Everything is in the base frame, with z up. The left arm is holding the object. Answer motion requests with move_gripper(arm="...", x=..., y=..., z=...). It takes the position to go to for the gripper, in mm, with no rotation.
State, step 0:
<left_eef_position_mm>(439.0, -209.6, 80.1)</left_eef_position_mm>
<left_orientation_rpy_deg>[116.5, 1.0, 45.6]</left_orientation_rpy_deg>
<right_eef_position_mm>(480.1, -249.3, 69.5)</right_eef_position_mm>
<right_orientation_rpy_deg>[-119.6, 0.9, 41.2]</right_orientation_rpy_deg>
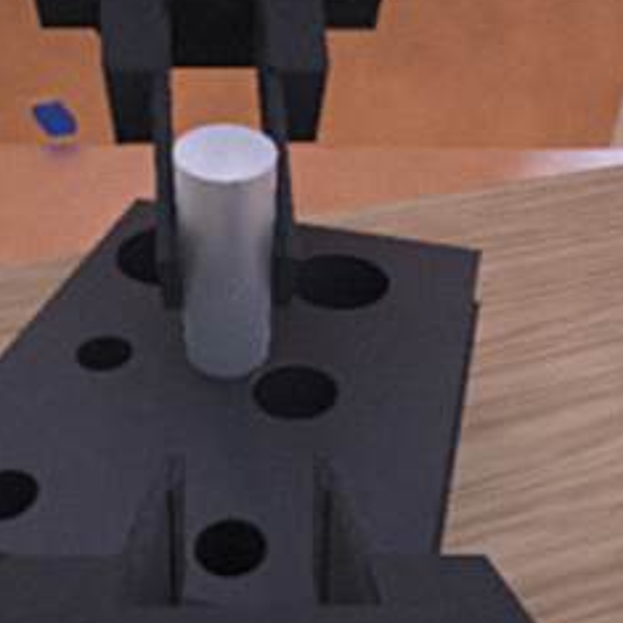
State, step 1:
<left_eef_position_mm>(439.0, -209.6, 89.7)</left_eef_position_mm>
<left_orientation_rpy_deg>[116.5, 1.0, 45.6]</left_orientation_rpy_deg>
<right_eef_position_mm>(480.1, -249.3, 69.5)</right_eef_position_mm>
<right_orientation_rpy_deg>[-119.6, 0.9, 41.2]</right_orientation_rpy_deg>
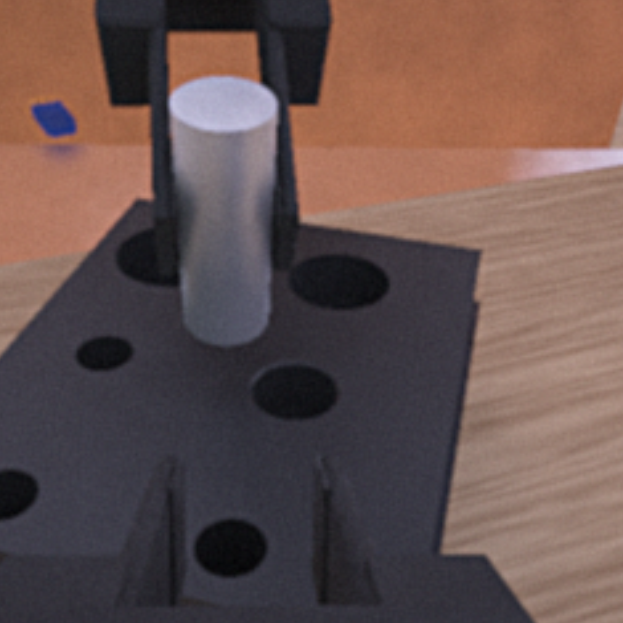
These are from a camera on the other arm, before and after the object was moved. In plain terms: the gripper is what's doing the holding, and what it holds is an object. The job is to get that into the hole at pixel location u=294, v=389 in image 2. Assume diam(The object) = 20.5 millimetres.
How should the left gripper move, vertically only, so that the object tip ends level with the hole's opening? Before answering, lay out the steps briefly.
Now at (439.0, -209.6, 89.7)
Move by (0.0, 0.0, -12.2)
x: 439.0 + 0.0 = 439.0
y: -209.6 + 0.0 = -209.6
z: 89.7 - 12.2 = 77.5
So: move_gripper(arm="left", x=439.0, y=-209.6, z=77.5)
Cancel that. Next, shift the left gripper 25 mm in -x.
move_gripper(arm="left", x=414.0, y=-209.6, z=89.7)
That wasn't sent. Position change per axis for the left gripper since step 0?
(0.0, 0.0, 9.6)
